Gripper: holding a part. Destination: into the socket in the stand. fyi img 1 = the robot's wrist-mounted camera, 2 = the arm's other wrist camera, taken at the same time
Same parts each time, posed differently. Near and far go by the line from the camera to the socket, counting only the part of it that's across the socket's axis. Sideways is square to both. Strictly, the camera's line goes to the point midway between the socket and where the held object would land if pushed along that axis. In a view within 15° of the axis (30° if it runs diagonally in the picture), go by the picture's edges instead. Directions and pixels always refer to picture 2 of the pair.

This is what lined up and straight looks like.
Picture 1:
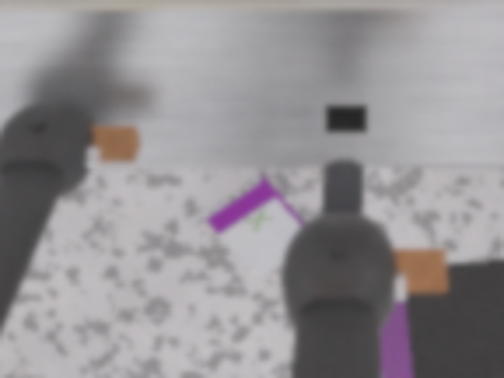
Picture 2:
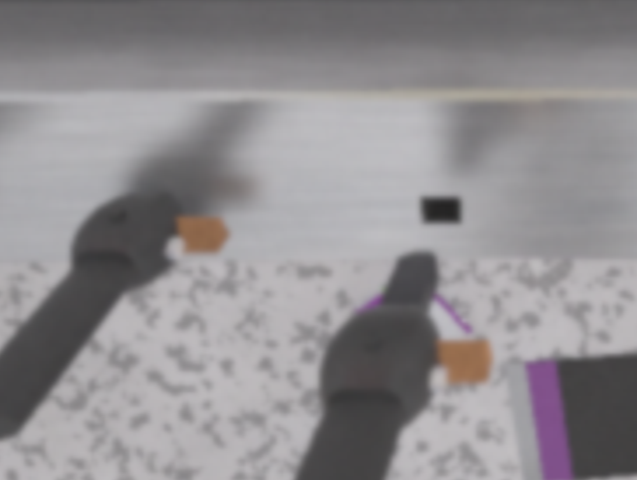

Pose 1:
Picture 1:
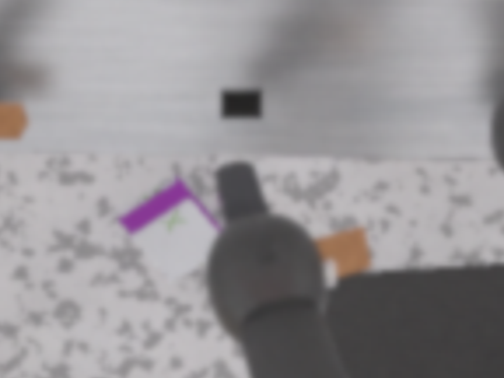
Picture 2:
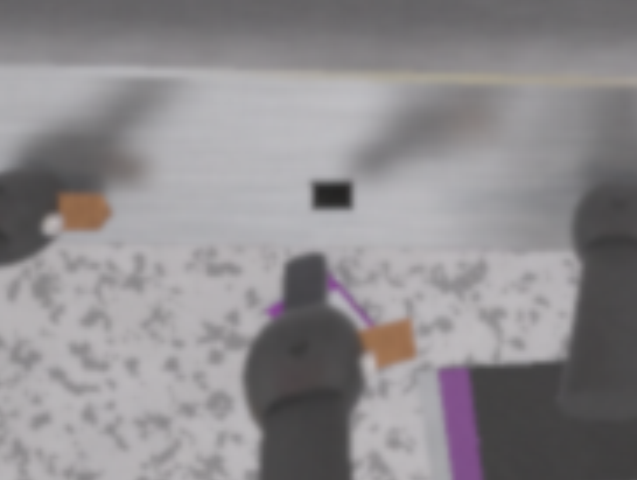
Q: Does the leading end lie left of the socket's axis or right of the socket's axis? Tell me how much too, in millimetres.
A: 1.4 mm right
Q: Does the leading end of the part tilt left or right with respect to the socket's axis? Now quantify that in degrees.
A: 16 degrees left
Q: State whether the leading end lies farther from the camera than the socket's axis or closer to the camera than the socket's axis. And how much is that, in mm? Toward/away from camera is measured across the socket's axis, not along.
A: 2.7 mm farther
